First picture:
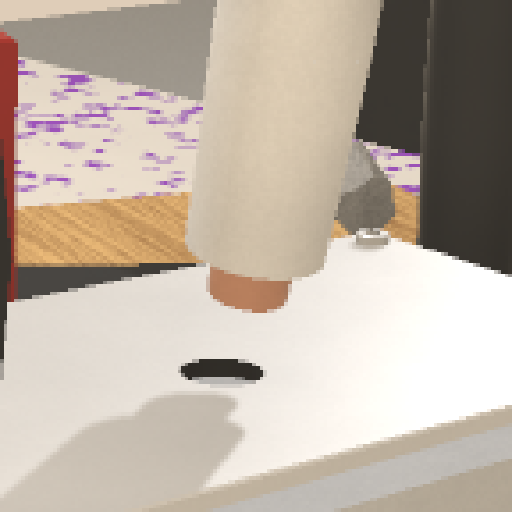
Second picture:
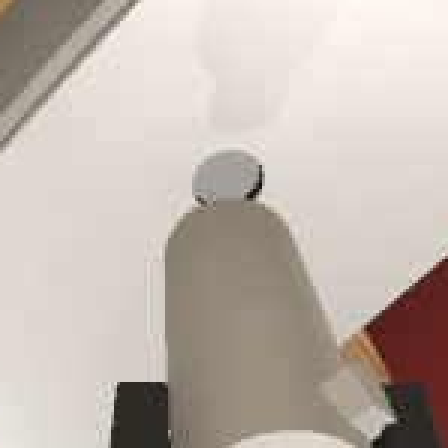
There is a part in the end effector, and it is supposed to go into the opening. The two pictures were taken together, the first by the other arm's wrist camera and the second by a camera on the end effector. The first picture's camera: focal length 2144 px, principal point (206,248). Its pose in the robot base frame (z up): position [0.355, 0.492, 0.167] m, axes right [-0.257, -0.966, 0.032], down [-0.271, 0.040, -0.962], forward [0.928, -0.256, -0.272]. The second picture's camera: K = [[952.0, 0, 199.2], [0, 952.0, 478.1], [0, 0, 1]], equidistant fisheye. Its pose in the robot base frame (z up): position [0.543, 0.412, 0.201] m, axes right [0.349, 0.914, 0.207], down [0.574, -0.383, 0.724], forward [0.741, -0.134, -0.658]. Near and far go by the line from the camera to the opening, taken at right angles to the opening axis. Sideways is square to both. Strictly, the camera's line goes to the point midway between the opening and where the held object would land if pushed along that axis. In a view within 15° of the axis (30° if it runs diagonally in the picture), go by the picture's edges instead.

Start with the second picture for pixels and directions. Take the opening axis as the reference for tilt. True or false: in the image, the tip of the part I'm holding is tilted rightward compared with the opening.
True
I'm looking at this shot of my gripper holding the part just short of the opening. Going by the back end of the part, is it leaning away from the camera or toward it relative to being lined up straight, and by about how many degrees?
Toward the camera, 9.0°
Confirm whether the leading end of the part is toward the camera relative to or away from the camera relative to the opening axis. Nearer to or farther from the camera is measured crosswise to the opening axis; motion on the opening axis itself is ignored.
Away
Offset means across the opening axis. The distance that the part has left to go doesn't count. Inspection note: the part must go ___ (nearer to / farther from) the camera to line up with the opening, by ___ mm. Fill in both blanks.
Nearer to, 2.5 mm
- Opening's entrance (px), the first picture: (222,371)
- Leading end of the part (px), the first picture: (247,295)
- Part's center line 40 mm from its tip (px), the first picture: (295,23)
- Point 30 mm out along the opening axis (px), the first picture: (229,162)
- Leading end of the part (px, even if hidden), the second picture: (225,236)
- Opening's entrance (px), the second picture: (228,182)
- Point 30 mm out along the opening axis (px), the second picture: (278,288)
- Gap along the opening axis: 10.3 mm
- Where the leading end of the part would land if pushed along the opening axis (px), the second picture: (211,203)
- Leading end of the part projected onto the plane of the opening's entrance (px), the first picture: (244,364)
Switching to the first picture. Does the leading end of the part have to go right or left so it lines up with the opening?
Left
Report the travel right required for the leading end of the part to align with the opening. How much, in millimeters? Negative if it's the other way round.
-3.1
